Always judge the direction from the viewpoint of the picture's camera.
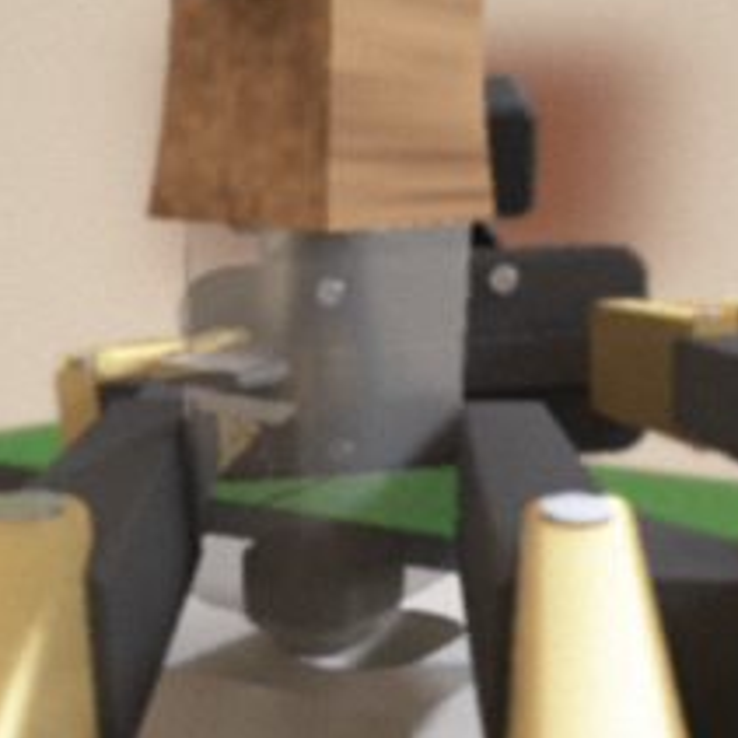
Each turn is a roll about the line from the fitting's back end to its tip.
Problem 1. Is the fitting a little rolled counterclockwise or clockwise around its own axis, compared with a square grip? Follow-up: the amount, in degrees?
31° clockwise

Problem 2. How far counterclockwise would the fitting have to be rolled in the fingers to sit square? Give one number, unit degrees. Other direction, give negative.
31
